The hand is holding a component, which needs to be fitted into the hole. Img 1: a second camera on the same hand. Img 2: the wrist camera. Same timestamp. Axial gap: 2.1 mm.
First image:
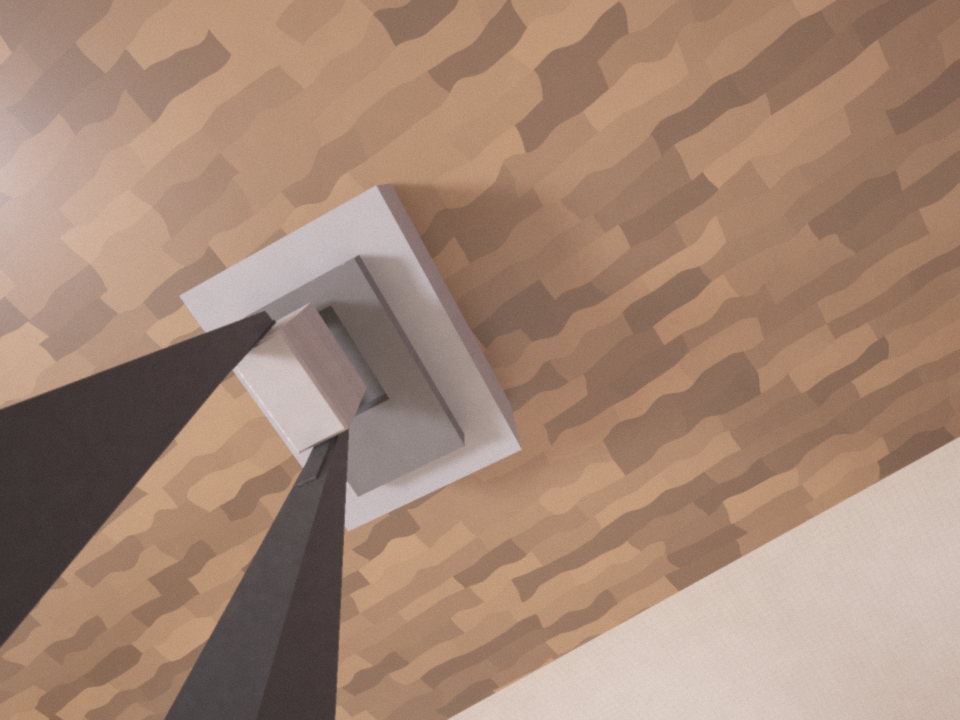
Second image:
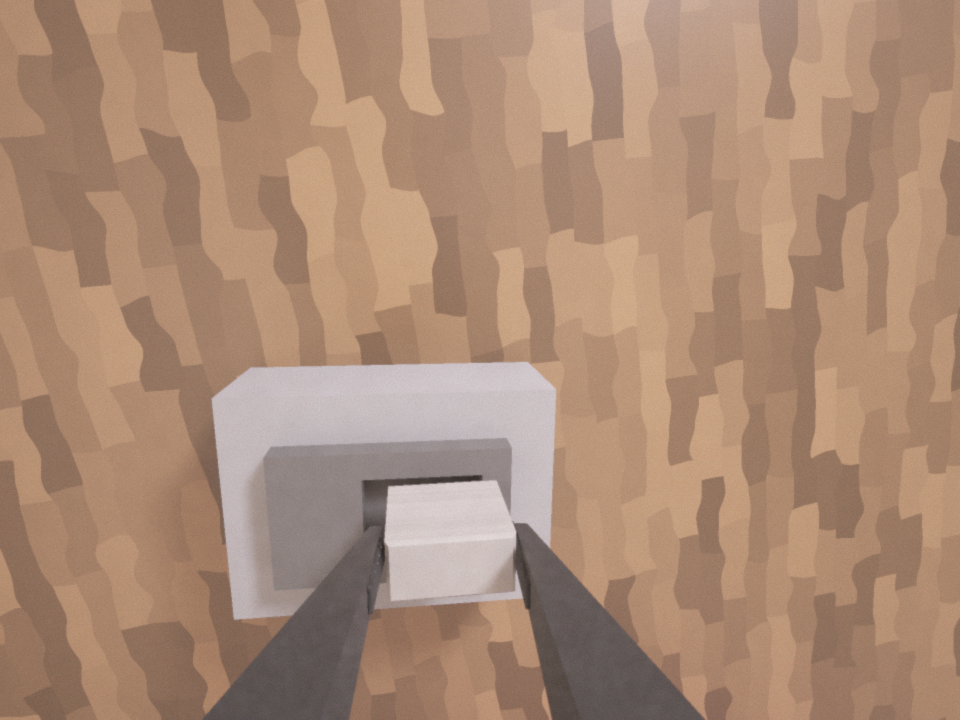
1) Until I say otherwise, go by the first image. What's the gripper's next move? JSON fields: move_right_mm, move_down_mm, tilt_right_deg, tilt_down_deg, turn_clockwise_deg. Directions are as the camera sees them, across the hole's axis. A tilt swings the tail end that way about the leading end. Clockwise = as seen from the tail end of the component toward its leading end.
{"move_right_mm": 3.7, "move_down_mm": 4.3, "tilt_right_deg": 0, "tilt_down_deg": 0, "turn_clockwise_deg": 1}
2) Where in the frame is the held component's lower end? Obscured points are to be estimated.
(318, 356)
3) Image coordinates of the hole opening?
(333, 367)
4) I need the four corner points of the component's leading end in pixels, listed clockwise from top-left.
(271, 327), (311, 305), (363, 384), (325, 404)
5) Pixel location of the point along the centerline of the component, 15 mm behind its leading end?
(305, 374)
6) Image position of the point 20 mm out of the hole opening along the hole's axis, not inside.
(318, 393)
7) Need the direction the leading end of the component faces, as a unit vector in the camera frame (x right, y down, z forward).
[-0.03, -0.33, 0.94]
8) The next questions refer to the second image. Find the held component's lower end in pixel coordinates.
(443, 507)
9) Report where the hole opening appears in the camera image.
(423, 509)
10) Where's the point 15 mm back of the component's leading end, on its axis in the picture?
(447, 535)
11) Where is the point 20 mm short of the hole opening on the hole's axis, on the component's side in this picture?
(425, 547)
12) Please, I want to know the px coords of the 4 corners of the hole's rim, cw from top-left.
(361, 480), (482, 474), (481, 536), (363, 543)
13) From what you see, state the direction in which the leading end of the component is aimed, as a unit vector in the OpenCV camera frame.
[-0.12, -0.21, 0.97]
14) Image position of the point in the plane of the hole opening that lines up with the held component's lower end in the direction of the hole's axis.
(442, 504)
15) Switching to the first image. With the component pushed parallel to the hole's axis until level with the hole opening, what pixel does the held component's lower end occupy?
(320, 354)
